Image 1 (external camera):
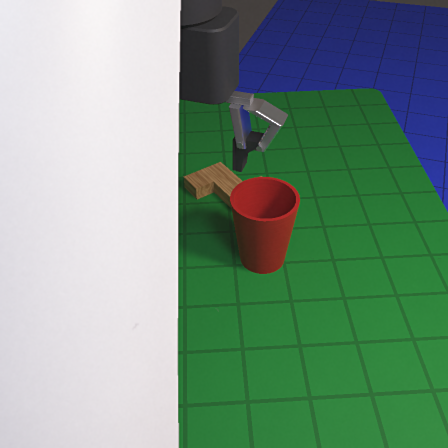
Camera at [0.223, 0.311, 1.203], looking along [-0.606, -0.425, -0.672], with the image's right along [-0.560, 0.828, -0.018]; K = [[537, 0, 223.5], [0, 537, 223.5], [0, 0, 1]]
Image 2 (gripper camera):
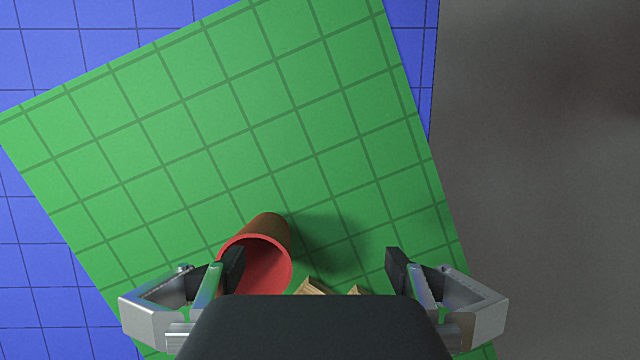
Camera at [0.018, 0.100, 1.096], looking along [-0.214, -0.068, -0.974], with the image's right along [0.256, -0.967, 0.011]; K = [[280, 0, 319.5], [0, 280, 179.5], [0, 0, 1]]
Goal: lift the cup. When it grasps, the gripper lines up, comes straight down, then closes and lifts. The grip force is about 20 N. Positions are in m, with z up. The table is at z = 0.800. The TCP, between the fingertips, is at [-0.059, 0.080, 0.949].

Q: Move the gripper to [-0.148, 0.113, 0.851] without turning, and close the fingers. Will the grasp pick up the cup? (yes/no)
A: no

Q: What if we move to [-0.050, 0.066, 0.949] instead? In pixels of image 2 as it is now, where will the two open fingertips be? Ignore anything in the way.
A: [272, 248] and [412, 249]

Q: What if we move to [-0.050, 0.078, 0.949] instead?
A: [253, 244] and [393, 245]

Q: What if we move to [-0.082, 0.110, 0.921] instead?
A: [205, 257] and [323, 257]

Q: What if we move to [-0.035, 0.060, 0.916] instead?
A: [294, 208] and [412, 209]
